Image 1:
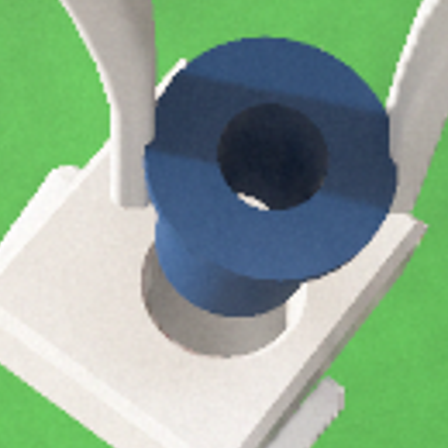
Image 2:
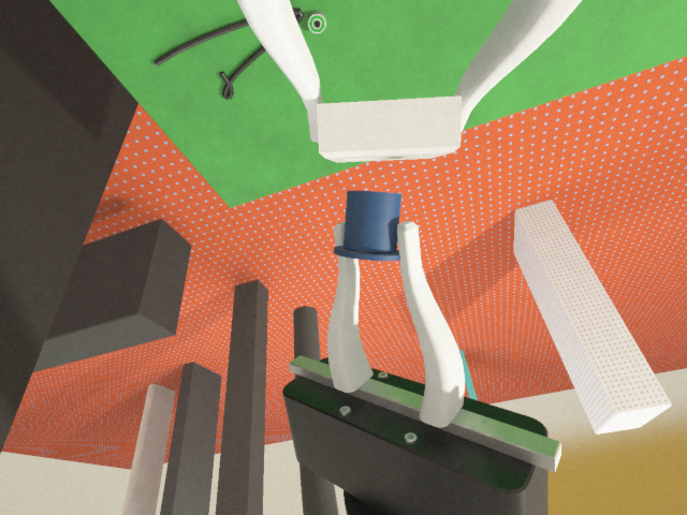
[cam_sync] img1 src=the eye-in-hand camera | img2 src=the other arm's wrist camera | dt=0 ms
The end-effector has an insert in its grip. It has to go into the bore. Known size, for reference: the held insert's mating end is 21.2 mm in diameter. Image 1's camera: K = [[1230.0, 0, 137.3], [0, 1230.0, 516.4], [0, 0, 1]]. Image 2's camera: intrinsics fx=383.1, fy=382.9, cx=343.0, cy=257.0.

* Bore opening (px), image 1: [223, 283]
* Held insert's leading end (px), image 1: [235, 239]
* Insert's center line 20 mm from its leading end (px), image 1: [265, 174]
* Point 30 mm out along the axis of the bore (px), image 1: [254, 167]
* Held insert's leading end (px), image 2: [374, 192]
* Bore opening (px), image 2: [373, 158]
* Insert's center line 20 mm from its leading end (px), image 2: [370, 243]
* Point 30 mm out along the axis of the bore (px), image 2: [375, 236]
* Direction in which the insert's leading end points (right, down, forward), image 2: [0.07, -0.99, -0.15]
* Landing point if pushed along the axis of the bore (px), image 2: [373, 158]
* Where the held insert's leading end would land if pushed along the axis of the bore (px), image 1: [223, 283]

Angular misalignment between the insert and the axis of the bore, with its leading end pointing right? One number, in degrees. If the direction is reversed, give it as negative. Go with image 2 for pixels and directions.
6

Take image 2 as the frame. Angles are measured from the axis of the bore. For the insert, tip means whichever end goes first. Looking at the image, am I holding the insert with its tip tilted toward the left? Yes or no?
No

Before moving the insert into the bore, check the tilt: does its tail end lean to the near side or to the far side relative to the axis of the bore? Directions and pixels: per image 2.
Near side

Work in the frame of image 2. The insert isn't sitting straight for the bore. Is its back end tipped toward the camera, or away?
Toward
